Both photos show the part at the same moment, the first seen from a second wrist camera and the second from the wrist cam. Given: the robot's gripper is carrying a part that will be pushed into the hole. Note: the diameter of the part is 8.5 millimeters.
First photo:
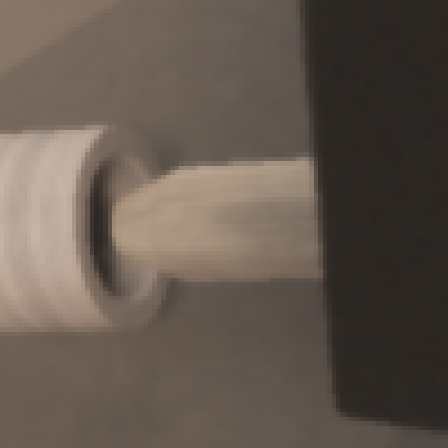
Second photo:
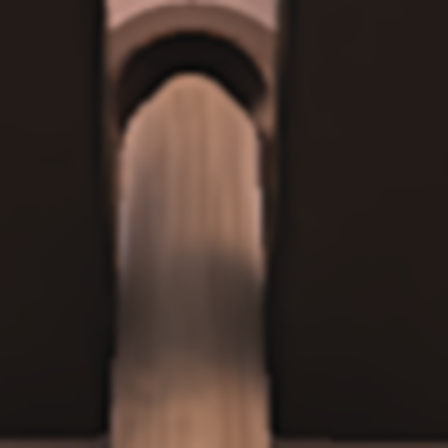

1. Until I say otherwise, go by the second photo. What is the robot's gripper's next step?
It's lined up and straight, so slide it straight in.
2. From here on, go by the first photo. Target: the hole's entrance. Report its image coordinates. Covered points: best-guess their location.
(125, 228)
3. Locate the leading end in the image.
(127, 228)
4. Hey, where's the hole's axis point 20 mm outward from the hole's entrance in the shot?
(372, 215)
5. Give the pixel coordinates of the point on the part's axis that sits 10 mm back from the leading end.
(248, 221)
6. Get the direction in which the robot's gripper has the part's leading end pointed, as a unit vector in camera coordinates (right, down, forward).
[-0.93, 0.01, 0.36]
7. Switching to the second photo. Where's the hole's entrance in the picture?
(190, 107)
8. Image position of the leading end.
(190, 109)
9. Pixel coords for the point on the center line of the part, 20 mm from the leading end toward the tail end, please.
(190, 280)
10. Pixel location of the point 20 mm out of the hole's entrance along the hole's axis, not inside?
(189, 279)
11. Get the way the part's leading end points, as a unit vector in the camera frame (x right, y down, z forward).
[0.02, -0.67, 0.74]
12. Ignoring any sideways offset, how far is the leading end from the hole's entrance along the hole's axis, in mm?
0 mm
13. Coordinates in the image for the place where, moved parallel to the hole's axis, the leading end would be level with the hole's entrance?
(190, 107)
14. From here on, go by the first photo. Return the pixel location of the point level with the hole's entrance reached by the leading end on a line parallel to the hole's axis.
(125, 228)
